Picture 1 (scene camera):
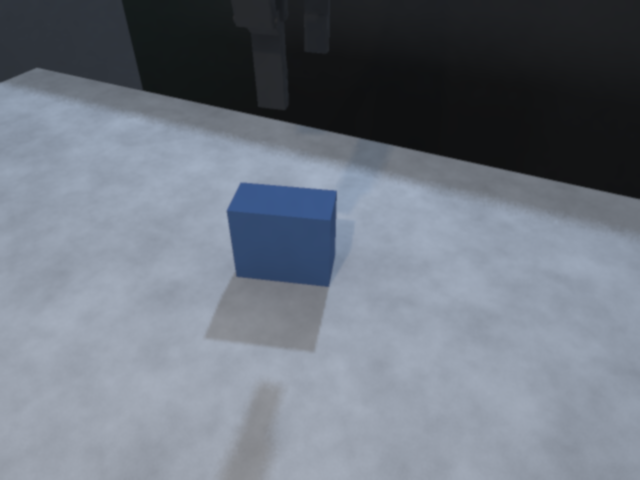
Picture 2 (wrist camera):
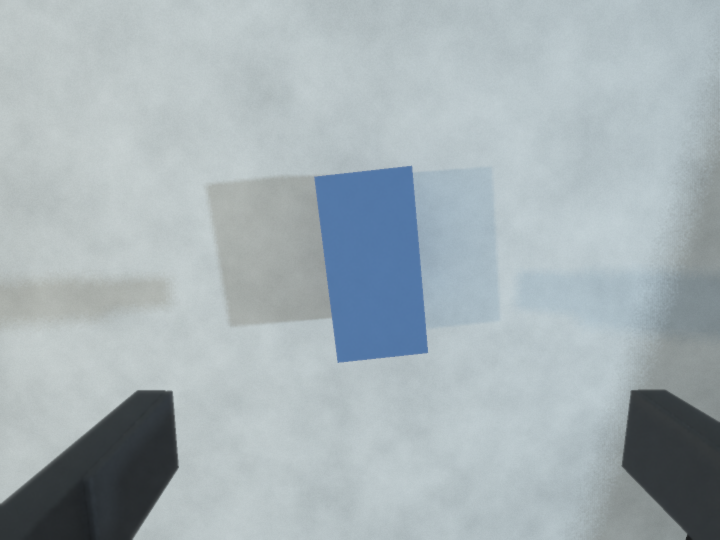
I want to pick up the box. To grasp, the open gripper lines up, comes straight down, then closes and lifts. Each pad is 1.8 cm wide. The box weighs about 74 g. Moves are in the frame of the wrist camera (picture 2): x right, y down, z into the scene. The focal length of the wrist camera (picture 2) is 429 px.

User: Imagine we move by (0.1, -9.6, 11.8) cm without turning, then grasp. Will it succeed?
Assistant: No
